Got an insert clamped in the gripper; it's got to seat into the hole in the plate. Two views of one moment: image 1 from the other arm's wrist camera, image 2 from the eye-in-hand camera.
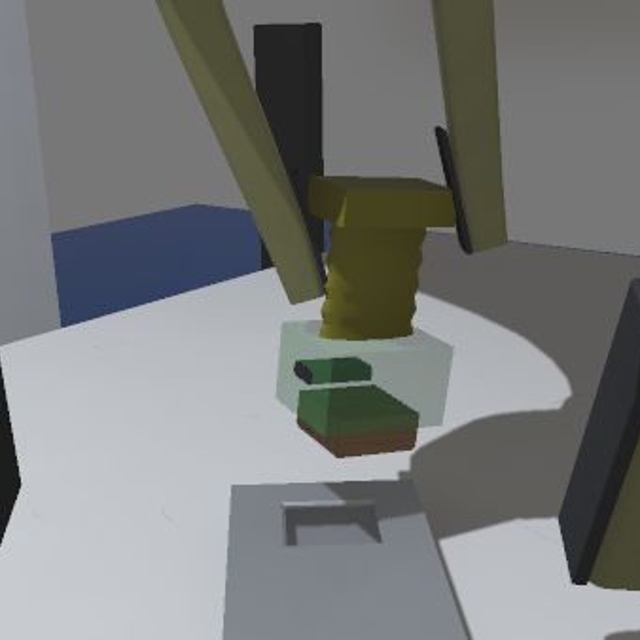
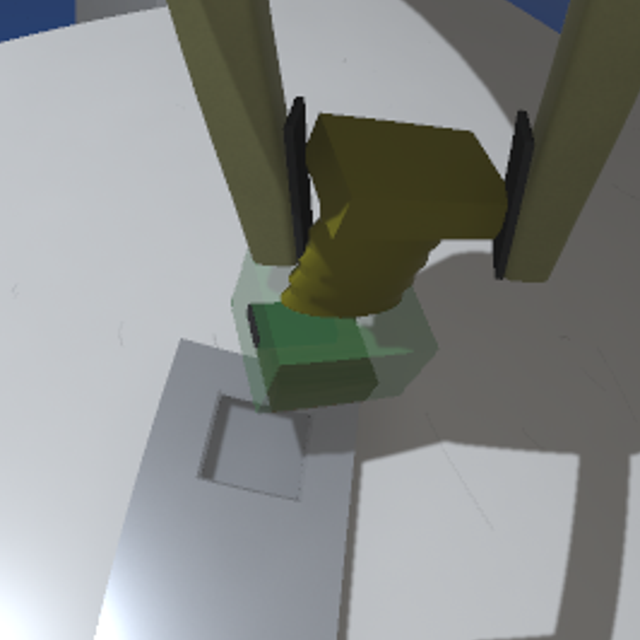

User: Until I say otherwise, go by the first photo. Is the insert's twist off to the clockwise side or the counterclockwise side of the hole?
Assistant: counterclockwise
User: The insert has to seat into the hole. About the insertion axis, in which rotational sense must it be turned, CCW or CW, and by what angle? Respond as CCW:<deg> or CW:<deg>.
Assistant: CW:24
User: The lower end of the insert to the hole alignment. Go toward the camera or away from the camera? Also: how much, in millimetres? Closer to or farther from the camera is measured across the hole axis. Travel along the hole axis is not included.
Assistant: Toward, 17.2 mm
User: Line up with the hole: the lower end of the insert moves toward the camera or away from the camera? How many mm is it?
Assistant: Toward, 17.2 mm
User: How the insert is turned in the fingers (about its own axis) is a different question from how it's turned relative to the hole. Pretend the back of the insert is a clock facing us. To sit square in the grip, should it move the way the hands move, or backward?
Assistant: It should move the way the hands move, 24°.
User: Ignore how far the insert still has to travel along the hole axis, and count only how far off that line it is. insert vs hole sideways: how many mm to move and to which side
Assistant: 6.5 mm, left
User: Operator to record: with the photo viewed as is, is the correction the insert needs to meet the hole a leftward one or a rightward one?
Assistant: Leftward
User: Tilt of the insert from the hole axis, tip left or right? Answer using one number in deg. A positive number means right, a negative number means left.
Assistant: -6
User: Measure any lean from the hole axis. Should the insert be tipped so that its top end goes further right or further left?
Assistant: left
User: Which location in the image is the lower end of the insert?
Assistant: (354, 438)
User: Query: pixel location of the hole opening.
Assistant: (331, 521)
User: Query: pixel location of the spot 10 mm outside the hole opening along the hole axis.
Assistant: (331, 489)
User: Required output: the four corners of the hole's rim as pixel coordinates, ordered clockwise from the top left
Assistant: (284, 503), (373, 500), (382, 541), (287, 544)
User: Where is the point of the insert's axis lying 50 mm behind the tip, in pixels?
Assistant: (374, 266)
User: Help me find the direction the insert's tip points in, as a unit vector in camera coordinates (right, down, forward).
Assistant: [-0.08, 0.92, 0.38]
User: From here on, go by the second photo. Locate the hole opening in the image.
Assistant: (257, 444)
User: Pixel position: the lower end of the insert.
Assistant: (305, 366)
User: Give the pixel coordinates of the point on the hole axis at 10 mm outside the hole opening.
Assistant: (261, 429)
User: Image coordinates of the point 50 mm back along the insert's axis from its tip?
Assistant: (375, 241)
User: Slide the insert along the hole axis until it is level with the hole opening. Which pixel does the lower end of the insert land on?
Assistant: (295, 398)
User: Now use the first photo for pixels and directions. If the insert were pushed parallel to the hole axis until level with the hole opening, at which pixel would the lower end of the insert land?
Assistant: (354, 495)
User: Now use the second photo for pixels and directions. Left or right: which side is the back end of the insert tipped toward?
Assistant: Right
